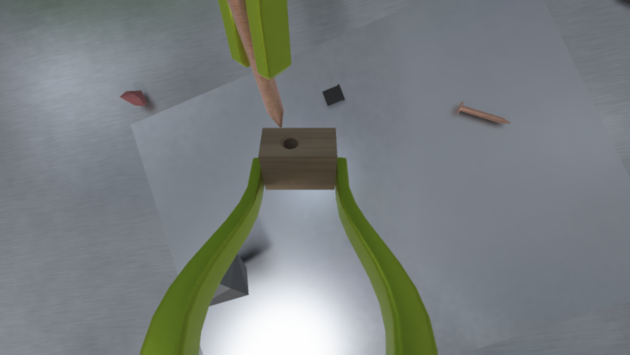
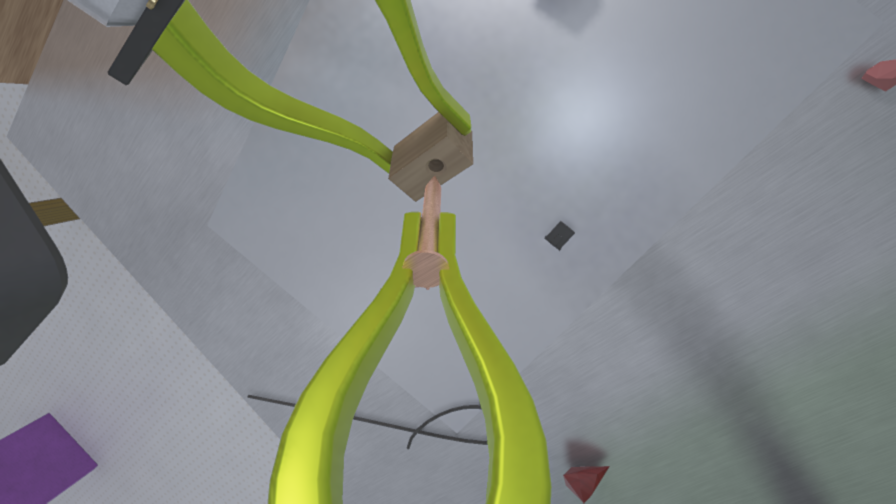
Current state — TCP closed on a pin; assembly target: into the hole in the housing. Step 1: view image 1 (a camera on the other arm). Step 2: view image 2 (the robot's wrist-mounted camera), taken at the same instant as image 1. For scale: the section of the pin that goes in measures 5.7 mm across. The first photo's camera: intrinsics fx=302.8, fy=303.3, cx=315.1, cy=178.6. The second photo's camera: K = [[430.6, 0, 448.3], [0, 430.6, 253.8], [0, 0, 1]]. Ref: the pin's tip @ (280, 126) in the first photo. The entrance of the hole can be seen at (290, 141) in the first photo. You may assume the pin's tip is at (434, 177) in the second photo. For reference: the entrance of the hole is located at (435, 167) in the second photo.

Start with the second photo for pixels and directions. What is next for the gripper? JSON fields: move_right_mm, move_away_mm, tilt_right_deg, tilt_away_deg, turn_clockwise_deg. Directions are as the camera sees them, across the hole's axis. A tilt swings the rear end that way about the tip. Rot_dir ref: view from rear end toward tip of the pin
{"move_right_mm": 0.3, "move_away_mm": 4.1, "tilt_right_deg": 1, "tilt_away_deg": 10, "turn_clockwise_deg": 0}
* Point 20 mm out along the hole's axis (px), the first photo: (286, 101)
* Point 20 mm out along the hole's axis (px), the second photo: (433, 202)
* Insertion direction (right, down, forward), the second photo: [0.02, -0.75, 0.66]
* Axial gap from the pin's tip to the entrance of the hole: 11.0 mm
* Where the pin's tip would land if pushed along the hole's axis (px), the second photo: (435, 158)
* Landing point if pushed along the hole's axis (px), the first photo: (283, 147)
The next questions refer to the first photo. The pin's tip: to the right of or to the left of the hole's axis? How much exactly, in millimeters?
Left, 3.1 mm
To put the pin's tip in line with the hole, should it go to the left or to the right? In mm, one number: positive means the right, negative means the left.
3.1
